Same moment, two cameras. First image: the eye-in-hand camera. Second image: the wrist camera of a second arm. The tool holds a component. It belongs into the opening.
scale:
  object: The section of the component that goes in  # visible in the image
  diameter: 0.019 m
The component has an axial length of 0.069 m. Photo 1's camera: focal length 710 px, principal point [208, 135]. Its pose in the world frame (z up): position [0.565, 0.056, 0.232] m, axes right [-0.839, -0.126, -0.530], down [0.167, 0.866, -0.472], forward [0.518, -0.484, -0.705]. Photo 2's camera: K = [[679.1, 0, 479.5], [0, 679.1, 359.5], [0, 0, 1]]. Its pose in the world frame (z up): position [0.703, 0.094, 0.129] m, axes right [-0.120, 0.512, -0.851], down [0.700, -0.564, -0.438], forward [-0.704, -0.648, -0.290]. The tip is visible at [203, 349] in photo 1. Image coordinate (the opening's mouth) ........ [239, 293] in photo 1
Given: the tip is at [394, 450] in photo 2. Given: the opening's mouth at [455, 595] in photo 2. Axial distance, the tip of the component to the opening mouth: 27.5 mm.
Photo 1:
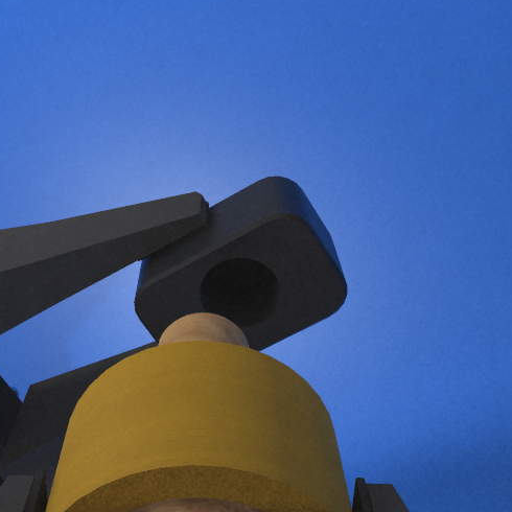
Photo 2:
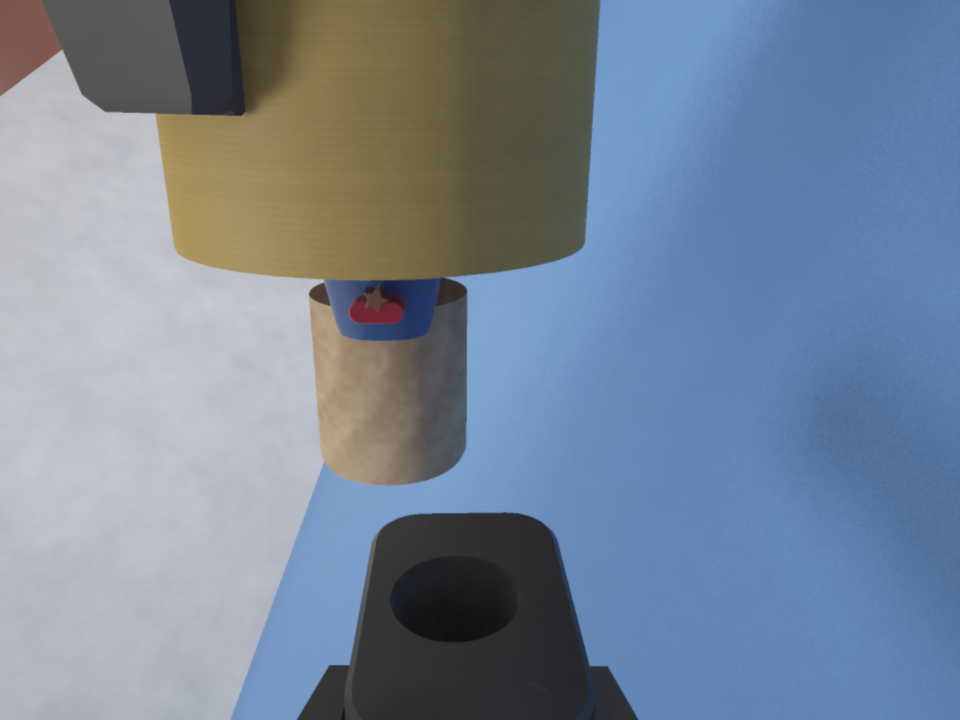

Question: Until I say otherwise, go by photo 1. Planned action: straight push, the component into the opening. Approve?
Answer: Not yet. Move the component 0.85 cm right and 0.43 cm farther from the camera. Then slide it straight in.
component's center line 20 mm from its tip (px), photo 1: [201, 418]
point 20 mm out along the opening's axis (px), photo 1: [243, 343]
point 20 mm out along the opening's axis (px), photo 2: [455, 480]
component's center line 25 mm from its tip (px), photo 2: [388, 264]
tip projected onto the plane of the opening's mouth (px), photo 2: [400, 619]
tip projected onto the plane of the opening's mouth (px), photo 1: [205, 278]

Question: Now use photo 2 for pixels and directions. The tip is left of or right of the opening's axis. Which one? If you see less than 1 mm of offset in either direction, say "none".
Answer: left

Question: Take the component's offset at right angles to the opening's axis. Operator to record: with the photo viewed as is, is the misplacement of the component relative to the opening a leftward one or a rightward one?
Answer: Leftward
